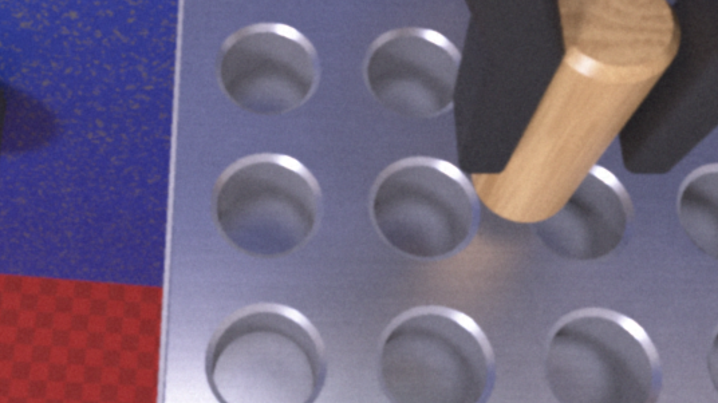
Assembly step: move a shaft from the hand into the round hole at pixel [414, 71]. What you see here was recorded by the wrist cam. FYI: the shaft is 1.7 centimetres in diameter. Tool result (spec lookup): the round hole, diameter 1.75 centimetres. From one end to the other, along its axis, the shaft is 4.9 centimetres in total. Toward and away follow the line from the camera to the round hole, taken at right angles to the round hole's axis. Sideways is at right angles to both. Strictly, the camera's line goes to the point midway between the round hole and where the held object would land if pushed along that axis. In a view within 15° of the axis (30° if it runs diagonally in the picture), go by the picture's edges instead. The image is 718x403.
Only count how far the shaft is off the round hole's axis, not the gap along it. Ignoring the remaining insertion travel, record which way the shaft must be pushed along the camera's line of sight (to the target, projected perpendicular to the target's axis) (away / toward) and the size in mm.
Away, 14 mm

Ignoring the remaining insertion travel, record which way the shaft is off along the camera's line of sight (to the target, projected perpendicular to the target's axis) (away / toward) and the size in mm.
Toward, 14 mm

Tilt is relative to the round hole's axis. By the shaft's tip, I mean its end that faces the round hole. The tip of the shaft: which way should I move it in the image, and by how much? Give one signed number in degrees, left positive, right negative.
3°

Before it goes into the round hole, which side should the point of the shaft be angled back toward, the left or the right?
It should be angled back toward the left.

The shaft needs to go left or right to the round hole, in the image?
Left

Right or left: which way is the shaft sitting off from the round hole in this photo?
right

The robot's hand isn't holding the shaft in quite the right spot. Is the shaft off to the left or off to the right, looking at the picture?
It's off to the right.
